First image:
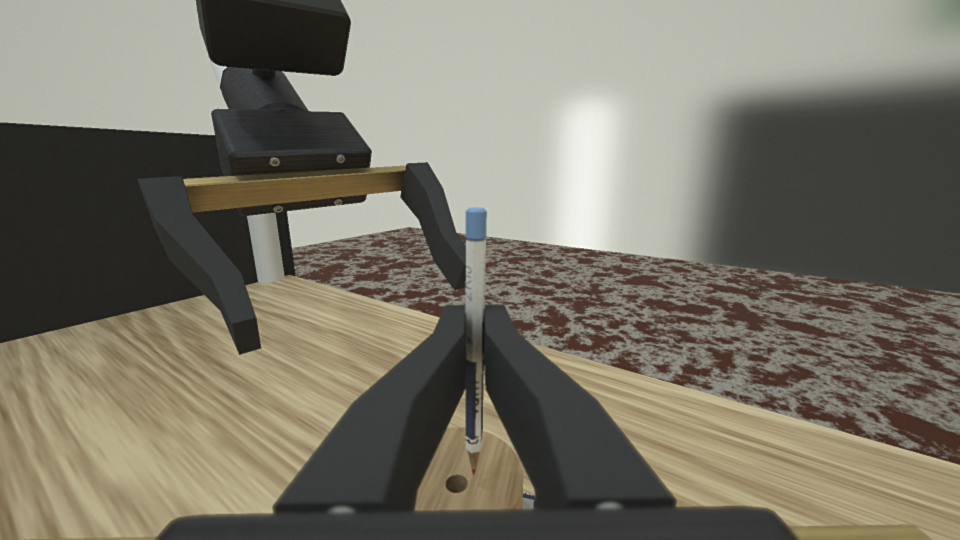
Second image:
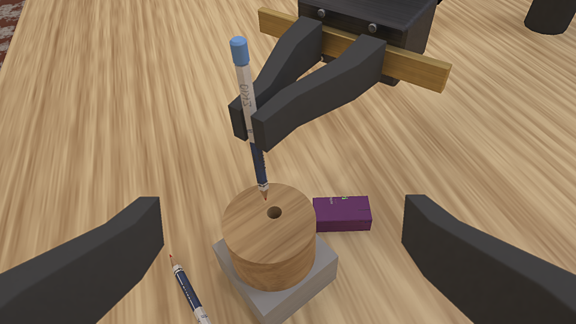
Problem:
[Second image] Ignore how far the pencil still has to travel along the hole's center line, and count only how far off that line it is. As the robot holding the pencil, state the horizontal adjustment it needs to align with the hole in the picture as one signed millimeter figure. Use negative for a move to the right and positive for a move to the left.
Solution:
-4 mm
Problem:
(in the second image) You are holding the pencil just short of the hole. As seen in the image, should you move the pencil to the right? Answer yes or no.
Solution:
Yes
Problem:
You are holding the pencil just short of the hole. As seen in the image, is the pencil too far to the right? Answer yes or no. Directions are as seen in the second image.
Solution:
No
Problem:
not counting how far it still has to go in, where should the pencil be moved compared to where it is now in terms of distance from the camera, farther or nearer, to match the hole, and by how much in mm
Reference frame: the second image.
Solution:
nearer, 6 mm
